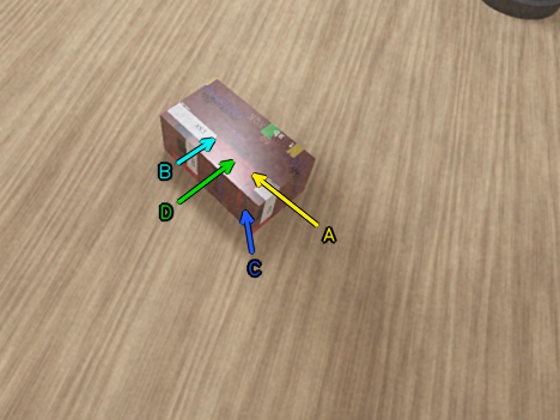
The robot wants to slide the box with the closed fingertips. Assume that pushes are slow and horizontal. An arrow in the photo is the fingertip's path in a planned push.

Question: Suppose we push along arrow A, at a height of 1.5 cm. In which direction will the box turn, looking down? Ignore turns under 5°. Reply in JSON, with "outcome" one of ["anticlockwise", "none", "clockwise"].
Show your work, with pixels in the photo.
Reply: The push goes from [316, 224] to [254, 175].
In the photo, it goes mostly left.
The center of mass is at [233, 153]. Projected to the push's height, it's at [233, 159].
The push's line passes through the center of mass.
Pushing left, through the center of mass, slides it with almost no turn.
Answer: {"outcome": "none"}
